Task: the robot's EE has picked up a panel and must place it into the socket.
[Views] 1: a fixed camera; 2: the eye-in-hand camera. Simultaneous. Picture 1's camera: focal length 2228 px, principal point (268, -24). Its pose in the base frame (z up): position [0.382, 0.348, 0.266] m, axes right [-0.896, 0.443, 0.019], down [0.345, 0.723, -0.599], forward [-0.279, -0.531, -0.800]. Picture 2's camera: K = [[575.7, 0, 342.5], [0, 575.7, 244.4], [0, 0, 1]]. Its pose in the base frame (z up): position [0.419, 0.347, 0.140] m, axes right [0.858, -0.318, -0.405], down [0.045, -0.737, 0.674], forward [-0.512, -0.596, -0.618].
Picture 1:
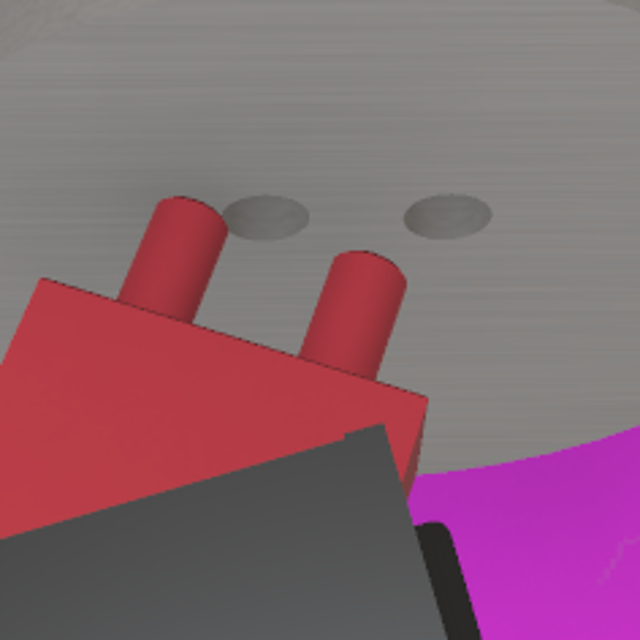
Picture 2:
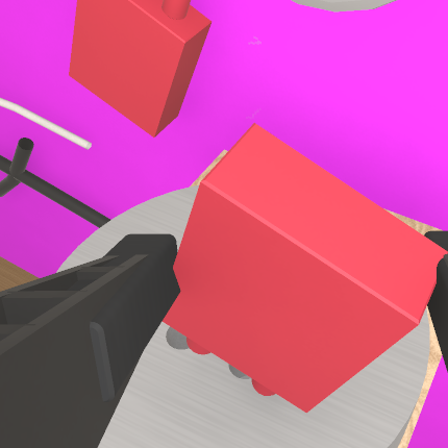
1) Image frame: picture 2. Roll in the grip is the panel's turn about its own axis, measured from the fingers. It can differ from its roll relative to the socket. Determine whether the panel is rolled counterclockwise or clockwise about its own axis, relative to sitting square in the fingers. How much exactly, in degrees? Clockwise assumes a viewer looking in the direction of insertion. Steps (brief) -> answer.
Across its tip, its midline runs from (189, 331) to (279, 389)
Square in the fingers, that would run from (180, 353) to (285, 367)
So it's rolled about 26° clockwise
=> Clockwise, 26°

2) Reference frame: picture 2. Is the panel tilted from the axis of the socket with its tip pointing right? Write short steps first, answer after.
Tip at (234, 360)
50 mm back along its center line: (306, 257)
If it were straight, that would be at (214, 208)
The difference has a component of 81.4 px right
At about 6.25 px/mm, that's 81.4 / 6.25 = 13.0 mm
Its rear end leans asin(13.0 / 50) = 15° that way, so its tip points left
=> No

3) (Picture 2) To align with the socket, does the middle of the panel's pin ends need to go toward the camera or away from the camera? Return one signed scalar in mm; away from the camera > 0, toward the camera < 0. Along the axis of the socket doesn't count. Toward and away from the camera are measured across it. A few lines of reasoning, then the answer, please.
Picture 2: tip at (234, 360), socket at (214, 348)
Picture 1: tip at (282, 242), socket at (356, 217)
Let g be the gap along the axis, d the offset away from picture 2's camera, and s the offset to the right in picture 2
s ≈ 3.9 mm
In picture 2 it looks -3.6 mm out along the axis: 0.51 g + 0.86 d - 0.02 s = -3.6
In picture 1 it looks 1.9 mm out along the axis: 0.86 g + 0.42 d + 0.29 s = 1.9
Solving: g = 4.1 mm, d = -6.5 mm
=> +6.5

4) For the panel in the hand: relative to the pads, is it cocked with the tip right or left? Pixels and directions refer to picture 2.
Left

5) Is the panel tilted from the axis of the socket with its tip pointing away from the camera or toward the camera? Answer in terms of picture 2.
Away

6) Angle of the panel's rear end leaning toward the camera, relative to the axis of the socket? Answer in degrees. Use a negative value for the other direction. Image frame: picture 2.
+13
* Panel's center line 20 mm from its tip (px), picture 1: (210, 430)
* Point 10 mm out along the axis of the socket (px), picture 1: (361, 312)
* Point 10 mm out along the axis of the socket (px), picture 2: (210, 325)
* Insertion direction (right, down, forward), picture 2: [-0.08, 0.65, 0.76]
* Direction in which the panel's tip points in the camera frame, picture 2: [-0.38, 0.49, 0.79]
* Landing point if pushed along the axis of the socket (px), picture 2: (235, 369)
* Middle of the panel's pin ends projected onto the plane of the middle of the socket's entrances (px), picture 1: (281, 203)
